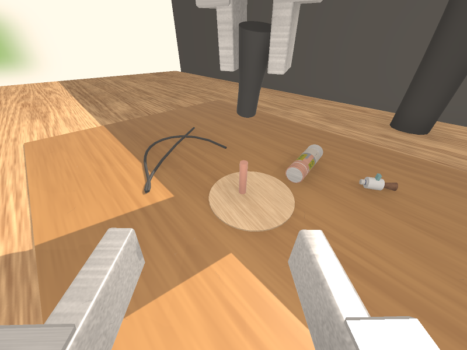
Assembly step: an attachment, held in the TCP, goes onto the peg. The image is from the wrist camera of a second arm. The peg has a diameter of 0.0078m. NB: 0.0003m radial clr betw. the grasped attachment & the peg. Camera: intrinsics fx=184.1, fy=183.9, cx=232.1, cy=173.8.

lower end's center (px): (246, 112)
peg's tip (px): (243, 162)
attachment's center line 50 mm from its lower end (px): (256, 36)
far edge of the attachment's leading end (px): (246, 106)
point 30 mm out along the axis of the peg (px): (245, 132)
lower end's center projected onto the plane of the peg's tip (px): (243, 162)
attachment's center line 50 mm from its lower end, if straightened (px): (250, 32)
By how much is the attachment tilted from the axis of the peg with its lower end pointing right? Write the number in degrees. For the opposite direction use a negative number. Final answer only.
-5
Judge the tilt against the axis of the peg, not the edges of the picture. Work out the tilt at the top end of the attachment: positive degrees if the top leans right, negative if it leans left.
+5°
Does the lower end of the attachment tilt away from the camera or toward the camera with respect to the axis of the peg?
away
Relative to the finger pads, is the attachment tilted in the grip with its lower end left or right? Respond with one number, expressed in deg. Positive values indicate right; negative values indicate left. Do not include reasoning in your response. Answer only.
-10
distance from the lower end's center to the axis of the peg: 0.3 mm
